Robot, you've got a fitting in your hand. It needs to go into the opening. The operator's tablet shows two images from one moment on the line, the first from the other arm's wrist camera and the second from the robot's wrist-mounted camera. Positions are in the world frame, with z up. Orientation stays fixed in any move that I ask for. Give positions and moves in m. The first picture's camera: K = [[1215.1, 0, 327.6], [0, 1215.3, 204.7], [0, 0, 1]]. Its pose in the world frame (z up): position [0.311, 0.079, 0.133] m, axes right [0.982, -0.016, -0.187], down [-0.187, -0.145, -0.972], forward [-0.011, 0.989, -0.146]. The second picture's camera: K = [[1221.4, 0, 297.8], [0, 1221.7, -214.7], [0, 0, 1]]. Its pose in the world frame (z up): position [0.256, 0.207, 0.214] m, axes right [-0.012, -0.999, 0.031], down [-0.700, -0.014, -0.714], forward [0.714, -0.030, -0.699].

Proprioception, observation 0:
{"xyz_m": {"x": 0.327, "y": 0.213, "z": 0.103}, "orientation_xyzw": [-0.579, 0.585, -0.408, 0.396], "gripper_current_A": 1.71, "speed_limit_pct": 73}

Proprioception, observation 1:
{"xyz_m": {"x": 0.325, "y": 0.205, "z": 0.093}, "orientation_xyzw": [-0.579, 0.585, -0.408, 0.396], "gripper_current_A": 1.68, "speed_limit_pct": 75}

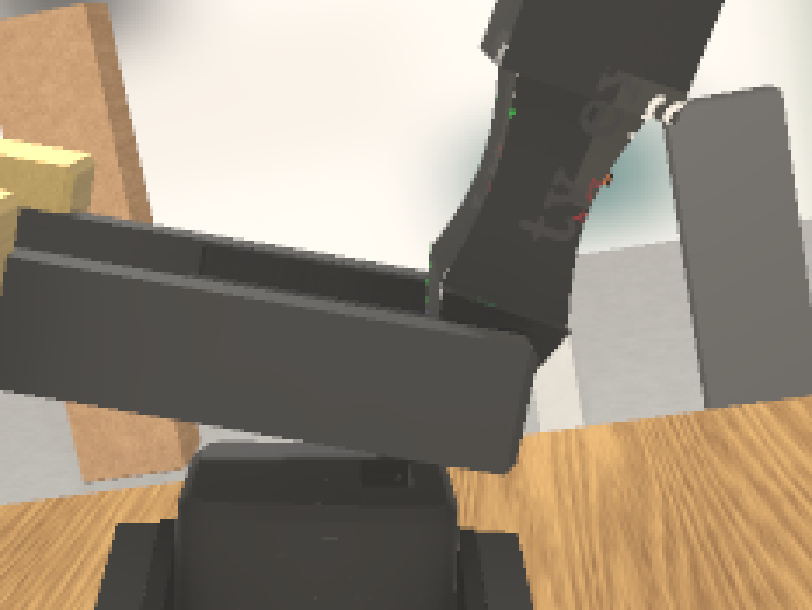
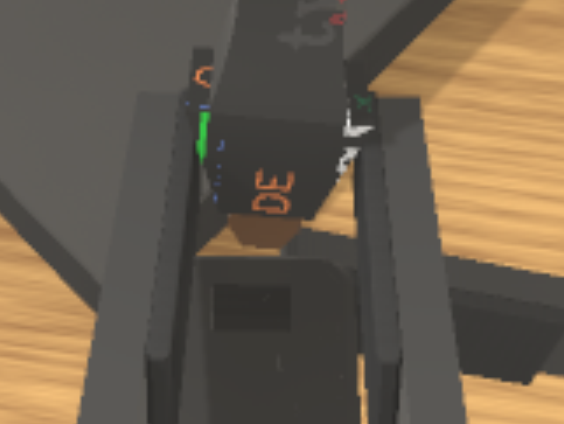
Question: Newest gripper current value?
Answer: 1.68 A

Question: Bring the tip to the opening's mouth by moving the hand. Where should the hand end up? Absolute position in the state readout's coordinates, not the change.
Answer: {"x": 0.319, "y": 0.206, "z": 0.090}
